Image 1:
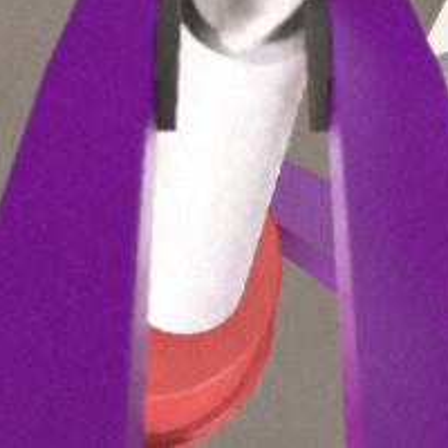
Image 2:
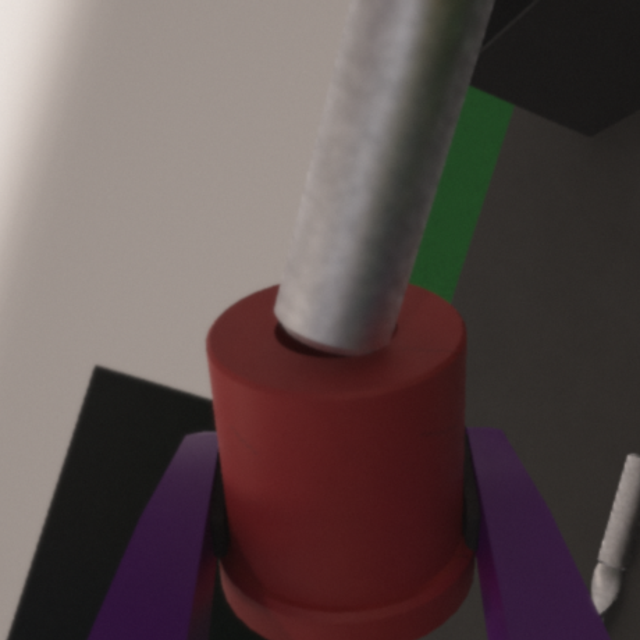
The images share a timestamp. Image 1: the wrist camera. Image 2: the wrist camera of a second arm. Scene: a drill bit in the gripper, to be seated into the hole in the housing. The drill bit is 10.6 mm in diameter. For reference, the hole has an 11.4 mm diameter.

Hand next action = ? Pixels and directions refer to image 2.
Swing the drill bit's tail end 17.3° to the left and 5.0° toward the viewer, pivoting on its leading end. Shift the drill bit 0.6 mm to the right and 3.8 mm away from the viewer. Then push it straight in.
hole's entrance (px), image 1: (147, 258)
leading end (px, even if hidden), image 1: (181, 283)
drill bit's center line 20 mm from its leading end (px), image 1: (213, 155)
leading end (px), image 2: (330, 333)
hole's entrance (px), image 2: (336, 327)
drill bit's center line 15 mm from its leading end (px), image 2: (375, 169)
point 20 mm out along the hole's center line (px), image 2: (324, 110)
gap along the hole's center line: 1.4 mm
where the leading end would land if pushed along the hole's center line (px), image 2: (331, 347)
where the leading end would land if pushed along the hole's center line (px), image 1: (181, 286)
